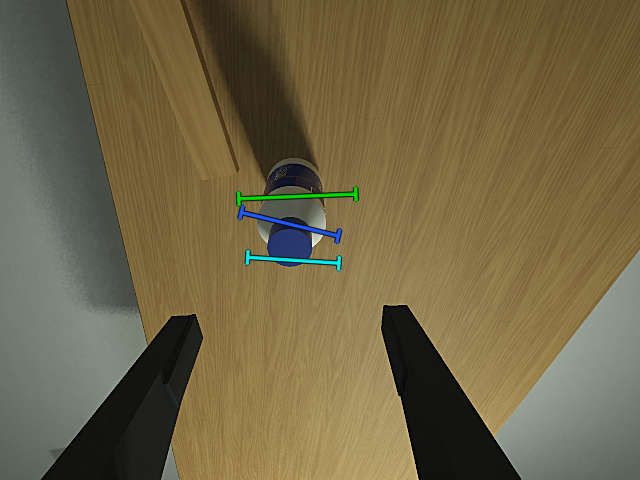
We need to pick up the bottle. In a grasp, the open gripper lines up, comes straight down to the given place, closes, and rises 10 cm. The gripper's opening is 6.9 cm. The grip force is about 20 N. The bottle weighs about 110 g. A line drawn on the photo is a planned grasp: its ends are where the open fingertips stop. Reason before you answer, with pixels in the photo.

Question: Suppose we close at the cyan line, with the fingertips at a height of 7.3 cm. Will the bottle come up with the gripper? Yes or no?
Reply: Open fingertips: (247, 257) and (338, 263)
Way in: clear.
Between the pads: nothing. They close 0.1 cm to the side of it.
Answer: No
